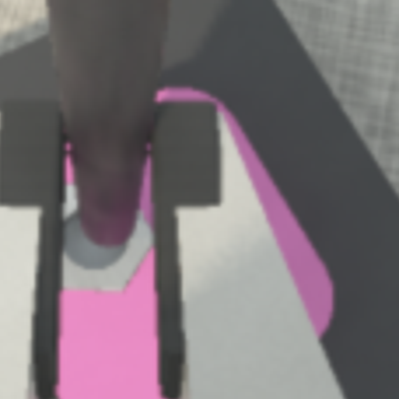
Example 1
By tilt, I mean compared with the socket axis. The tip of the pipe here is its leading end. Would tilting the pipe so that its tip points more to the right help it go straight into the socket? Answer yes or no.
no
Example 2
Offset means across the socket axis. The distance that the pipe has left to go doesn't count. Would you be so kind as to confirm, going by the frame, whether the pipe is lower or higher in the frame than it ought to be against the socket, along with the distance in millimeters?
Higher, 2 mm
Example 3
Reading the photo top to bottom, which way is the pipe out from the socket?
Toward the top
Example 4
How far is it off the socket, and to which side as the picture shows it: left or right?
2 mm to the right
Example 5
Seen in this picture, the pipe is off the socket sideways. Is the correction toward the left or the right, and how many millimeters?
Toward the left, 2 mm
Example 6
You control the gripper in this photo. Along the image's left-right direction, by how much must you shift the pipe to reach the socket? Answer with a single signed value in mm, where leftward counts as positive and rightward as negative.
+2 mm
